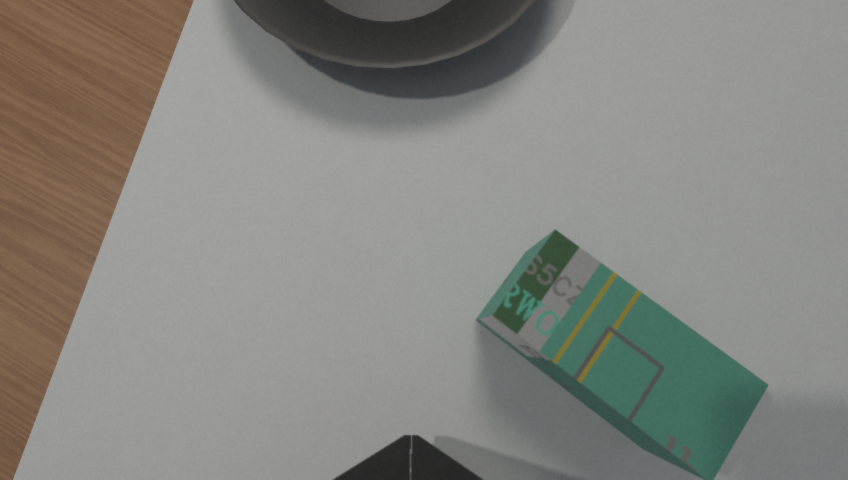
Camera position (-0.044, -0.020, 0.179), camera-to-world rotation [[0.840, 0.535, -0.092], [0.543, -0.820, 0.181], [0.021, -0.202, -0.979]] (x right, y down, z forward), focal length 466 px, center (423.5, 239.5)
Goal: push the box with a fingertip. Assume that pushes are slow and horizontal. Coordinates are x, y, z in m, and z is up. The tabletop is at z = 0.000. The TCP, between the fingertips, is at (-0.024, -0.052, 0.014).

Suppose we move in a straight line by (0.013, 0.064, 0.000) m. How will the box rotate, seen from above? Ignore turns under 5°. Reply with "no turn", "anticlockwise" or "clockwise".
clockwise
